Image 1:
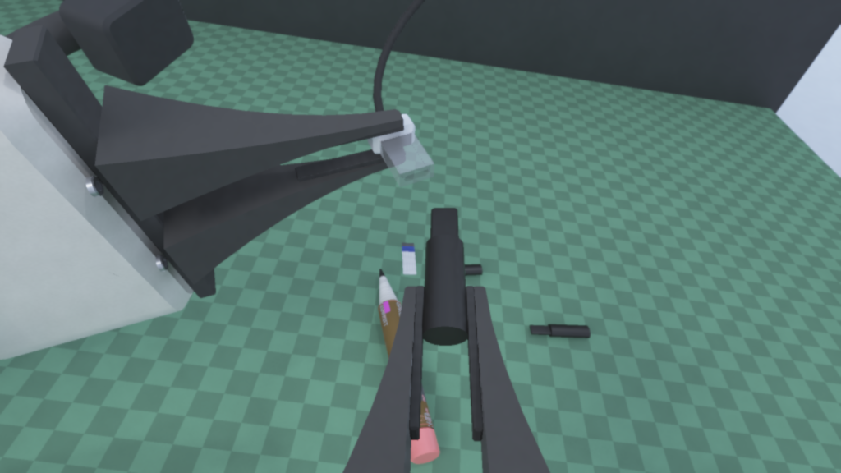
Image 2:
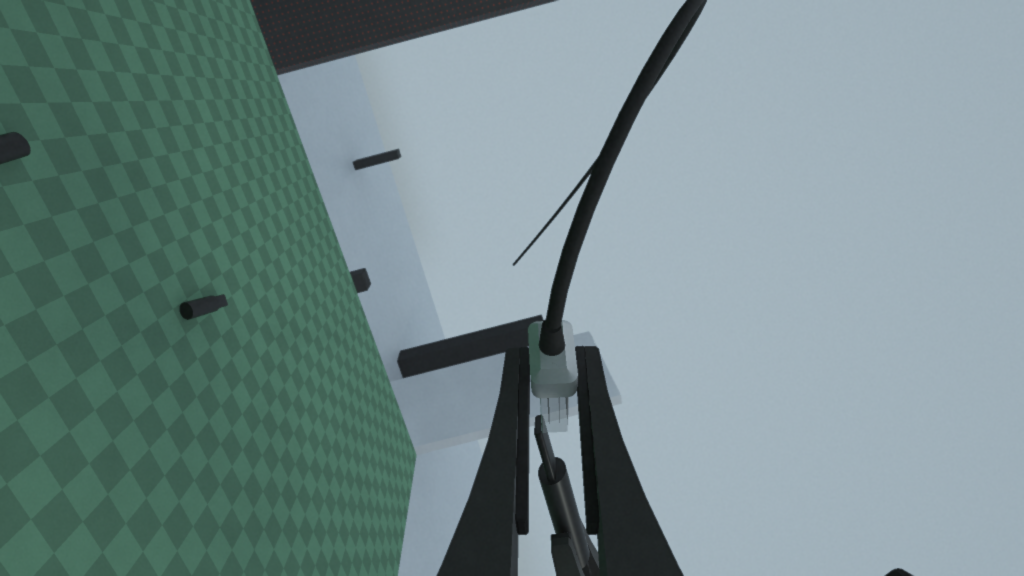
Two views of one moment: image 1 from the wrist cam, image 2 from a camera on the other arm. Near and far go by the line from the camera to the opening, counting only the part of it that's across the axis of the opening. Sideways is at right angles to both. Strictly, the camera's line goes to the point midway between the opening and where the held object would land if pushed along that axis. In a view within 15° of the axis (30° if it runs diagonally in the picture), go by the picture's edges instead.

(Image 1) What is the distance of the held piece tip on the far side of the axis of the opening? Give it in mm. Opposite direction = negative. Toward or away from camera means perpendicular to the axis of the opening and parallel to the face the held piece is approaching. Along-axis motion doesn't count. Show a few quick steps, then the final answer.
Image 1: tip at (444, 210), opening at (417, 175)
Image 2: tip at (538, 424), opening at (553, 408)
Let g be the gap along the axis, d the offset away from image 1's camera, and s the offset to the right in image 1
s ≈ 1.3 mm
In image 1 it looks 12.4 mm out along the axis: 0.78 g + 0.63 d = 12.4
In image 2 it looks -3.6 mm across the axis (right is positive): -0.94 d + 0.35 s = -3.6
Solving: g = 12.4 mm, d = 4.3 mm
So: 4.3
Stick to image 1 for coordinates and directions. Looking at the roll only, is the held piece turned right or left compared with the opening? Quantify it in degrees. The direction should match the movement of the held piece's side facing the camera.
2° left
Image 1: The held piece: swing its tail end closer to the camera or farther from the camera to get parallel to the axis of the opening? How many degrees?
22° farther
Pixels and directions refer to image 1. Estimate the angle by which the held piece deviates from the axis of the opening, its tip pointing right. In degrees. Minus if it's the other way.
20
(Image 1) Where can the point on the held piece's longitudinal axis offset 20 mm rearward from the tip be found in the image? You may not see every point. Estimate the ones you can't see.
(444, 261)
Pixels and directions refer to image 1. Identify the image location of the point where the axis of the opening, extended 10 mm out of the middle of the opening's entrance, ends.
(431, 199)
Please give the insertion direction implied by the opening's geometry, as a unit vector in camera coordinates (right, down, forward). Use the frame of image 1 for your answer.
[-0.42, -0.74, 0.53]
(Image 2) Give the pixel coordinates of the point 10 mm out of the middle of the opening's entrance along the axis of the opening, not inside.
(553, 429)
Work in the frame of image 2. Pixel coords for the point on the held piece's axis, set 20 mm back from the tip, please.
(557, 488)
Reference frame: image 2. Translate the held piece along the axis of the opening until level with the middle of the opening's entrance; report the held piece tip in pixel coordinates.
(536, 397)
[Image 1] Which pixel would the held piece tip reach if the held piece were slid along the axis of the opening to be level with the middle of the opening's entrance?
(425, 180)
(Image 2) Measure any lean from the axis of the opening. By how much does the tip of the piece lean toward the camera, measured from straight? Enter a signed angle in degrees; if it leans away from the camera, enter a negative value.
-27°
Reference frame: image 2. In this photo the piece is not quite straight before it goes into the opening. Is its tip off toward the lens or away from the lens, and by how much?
Away from the lens, 27°
